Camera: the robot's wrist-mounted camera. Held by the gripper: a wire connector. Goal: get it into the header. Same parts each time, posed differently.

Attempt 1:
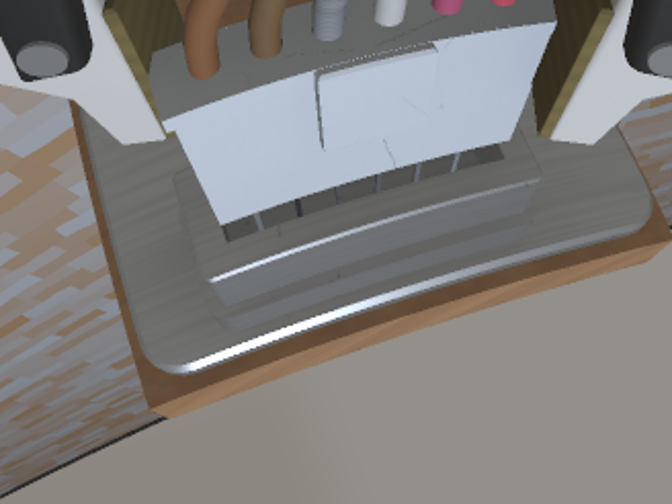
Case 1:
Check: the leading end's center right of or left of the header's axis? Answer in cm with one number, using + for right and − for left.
0.00
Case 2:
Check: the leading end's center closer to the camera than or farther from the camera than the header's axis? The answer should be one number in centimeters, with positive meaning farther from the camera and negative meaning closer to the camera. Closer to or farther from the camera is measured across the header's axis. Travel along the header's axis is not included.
-0.03

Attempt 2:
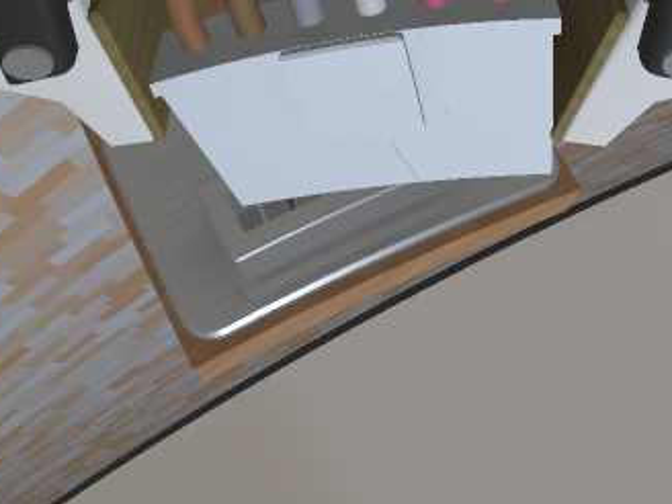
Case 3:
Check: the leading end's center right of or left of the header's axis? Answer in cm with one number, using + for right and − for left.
0.90
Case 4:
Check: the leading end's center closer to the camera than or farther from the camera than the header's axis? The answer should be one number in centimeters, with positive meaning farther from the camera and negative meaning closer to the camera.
-1.91

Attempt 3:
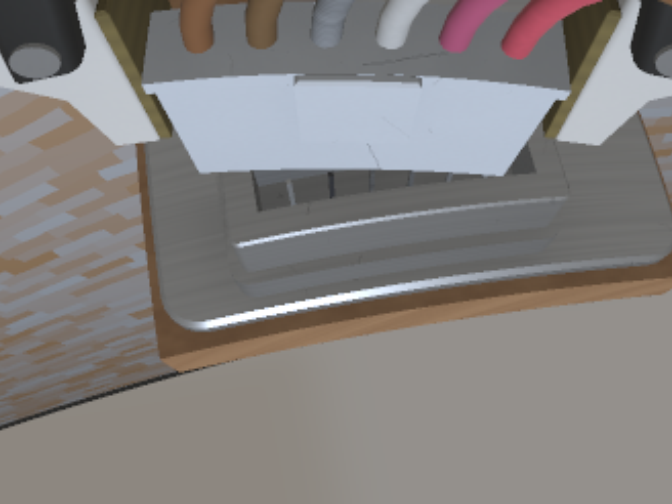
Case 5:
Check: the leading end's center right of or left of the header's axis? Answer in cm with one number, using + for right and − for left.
-0.57
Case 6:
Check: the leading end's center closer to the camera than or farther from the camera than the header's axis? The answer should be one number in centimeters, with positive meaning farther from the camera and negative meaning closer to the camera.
-0.15

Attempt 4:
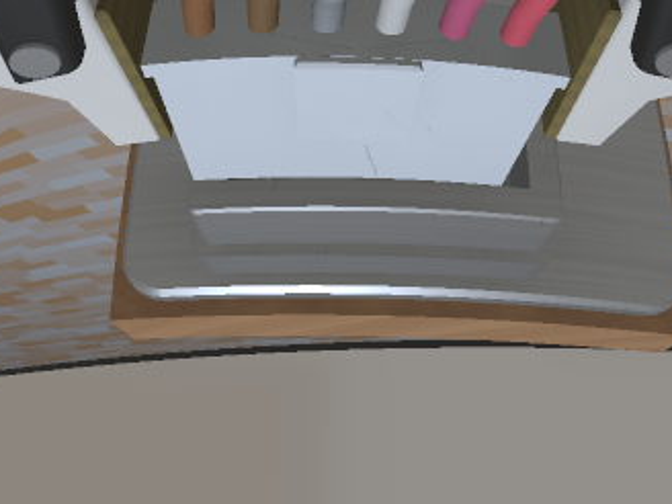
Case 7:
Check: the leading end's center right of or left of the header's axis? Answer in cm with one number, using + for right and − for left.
-0.37
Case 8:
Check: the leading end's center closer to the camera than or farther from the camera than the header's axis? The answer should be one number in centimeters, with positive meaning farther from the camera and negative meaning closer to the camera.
-0.10

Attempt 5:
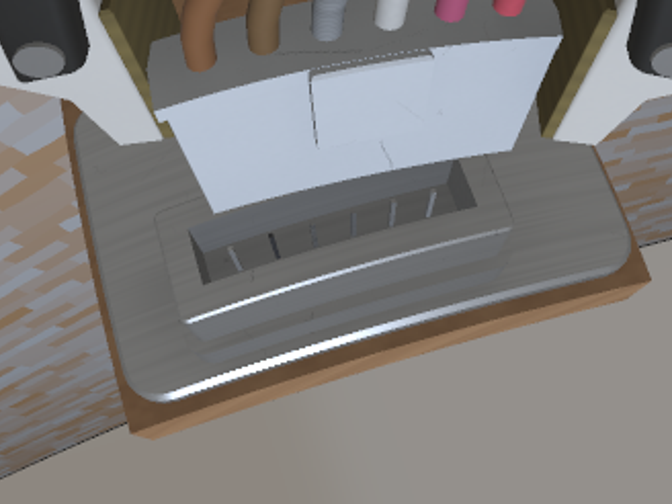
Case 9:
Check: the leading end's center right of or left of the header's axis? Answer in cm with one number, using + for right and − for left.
0.37
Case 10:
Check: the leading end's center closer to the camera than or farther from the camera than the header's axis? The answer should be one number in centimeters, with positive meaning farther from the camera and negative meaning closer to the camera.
0.49

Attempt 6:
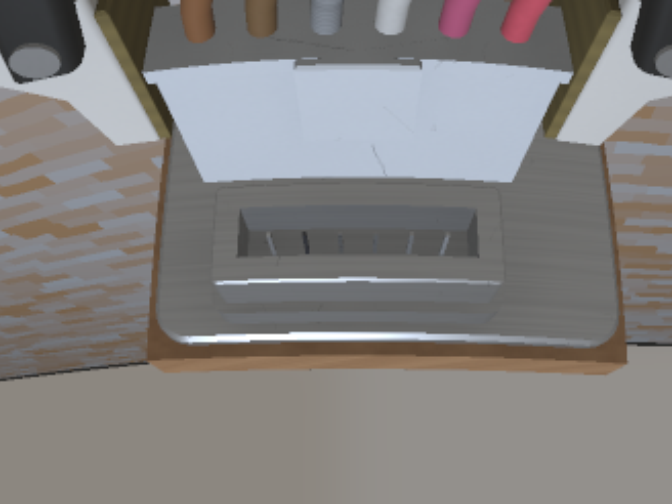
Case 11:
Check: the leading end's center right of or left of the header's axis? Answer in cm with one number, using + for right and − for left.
0.00
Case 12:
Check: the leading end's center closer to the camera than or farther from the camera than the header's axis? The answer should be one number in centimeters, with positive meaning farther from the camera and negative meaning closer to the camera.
0.00
